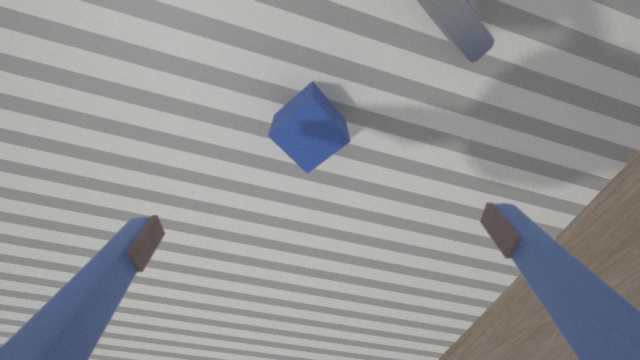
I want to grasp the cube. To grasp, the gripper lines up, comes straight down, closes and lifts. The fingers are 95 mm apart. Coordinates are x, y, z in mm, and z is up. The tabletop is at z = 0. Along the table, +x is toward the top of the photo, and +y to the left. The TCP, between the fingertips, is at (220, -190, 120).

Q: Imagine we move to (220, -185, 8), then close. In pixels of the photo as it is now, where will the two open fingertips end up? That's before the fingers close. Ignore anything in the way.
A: (229, 99) and (387, 93)

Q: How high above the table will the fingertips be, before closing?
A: 8 mm

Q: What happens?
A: It slips out as the fingers close.

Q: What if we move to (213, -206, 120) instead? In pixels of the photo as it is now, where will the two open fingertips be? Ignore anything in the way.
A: (219, 238) and (526, 227)

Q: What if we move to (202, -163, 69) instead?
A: (158, 181) and (362, 173)
